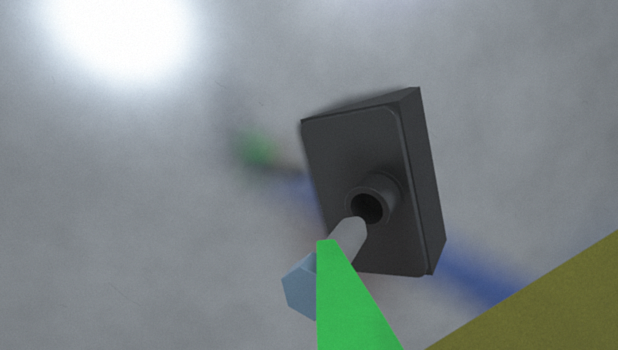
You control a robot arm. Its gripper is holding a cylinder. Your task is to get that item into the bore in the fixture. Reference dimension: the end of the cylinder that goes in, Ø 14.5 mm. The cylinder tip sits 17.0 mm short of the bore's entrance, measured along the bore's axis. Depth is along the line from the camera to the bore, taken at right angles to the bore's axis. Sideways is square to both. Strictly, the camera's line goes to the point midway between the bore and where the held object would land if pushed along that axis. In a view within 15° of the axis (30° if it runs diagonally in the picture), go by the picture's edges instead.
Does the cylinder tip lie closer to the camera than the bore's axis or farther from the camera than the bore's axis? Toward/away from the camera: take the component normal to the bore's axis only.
closer
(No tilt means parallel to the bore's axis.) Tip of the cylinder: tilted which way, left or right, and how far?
2° to the left
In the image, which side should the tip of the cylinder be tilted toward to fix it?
Right
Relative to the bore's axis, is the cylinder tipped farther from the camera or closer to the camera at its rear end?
closer
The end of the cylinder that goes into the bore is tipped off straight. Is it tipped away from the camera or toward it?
away
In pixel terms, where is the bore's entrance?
[366, 209]
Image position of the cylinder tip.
[357, 224]
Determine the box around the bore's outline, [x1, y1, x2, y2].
[350, 193, 383, 224]
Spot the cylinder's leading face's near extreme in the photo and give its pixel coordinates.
[362, 218]
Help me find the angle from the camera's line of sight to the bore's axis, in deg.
35
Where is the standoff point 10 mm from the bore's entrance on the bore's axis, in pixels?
[359, 217]
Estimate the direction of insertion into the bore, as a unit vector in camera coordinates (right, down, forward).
[0.50, -0.37, 0.78]
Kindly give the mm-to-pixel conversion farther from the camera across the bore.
1.5
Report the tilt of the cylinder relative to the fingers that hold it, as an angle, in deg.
28
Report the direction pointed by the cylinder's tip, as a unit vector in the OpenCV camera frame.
[0.41, -0.28, 0.87]
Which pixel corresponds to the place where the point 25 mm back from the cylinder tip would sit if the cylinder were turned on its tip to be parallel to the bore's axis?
[334, 251]
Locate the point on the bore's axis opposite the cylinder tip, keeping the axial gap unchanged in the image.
[353, 223]
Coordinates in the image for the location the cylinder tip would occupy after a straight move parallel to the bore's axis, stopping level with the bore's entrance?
[369, 209]
